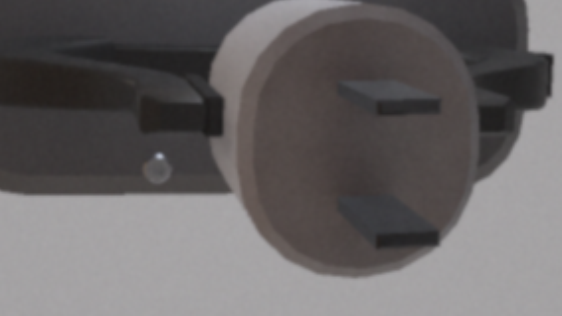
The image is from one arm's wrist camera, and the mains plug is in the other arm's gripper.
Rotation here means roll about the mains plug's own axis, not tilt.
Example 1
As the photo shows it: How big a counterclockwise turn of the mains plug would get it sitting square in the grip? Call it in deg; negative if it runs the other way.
-2.2

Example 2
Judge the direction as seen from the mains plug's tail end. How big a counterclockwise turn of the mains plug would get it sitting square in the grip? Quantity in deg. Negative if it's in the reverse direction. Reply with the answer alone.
+2.2

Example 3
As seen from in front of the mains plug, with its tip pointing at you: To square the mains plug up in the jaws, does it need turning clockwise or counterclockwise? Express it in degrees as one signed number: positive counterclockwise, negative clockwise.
-2.2
